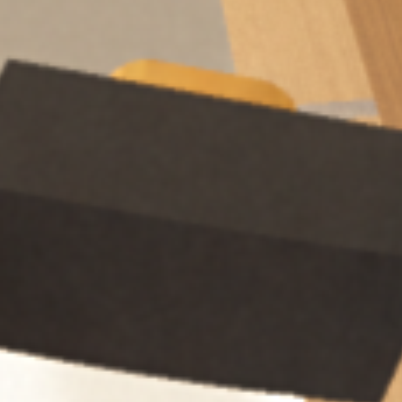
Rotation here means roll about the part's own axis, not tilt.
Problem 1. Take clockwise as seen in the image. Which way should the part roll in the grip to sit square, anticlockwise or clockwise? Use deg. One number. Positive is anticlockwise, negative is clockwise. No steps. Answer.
11
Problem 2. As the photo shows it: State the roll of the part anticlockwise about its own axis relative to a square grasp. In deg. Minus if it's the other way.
-11
